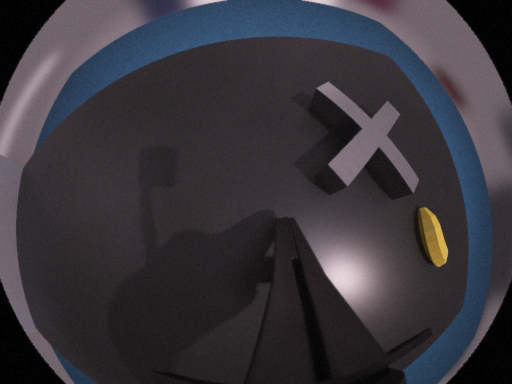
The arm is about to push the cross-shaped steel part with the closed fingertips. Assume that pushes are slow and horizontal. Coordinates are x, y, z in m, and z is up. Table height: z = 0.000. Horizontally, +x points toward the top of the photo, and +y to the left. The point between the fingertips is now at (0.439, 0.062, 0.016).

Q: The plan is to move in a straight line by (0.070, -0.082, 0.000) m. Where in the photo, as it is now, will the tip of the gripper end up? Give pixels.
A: (358, 150)

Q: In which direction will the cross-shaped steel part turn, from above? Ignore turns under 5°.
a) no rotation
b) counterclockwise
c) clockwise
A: a
